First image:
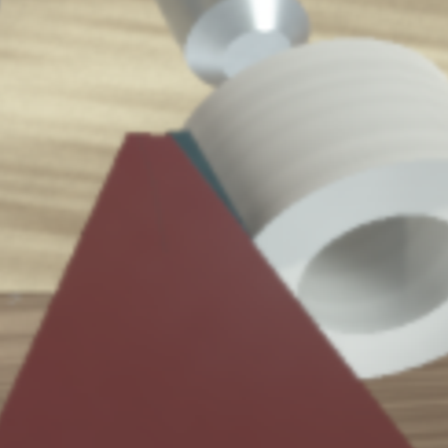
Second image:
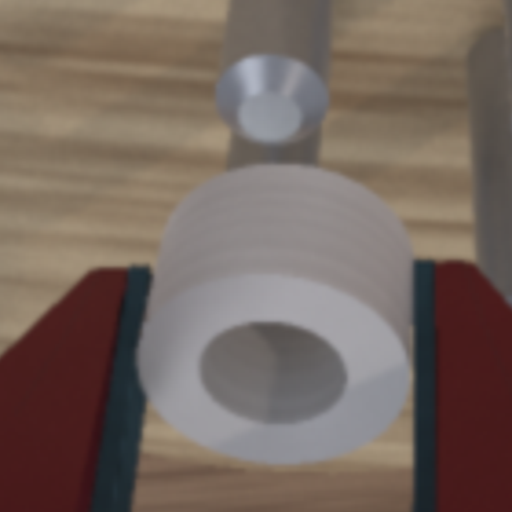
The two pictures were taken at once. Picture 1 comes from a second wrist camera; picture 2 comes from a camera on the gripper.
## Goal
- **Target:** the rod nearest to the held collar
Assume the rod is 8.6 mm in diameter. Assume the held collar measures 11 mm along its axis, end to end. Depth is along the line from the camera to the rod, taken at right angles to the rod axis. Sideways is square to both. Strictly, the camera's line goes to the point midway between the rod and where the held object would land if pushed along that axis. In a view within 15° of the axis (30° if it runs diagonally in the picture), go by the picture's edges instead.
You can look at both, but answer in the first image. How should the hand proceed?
Swing the held collar's back end 2.2° nearer to the camera, pivoting on its leading end. Shift the held collar 3.0 mm further from the camera. Then push it straight on.
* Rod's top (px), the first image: [256, 56]
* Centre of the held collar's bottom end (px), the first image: [307, 148]
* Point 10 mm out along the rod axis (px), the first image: [307, 143]
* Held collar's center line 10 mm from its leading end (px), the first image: [373, 259]
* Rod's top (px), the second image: [269, 116]
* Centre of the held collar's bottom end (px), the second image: [287, 259]
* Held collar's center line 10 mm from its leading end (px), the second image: [274, 359]
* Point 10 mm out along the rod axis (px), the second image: [260, 203]
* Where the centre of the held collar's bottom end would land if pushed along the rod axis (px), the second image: [297, 139]
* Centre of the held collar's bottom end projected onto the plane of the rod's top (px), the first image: [237, 29]
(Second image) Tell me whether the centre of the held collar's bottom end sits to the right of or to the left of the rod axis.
Right
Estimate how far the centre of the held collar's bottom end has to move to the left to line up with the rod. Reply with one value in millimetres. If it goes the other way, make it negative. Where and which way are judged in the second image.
+2.2
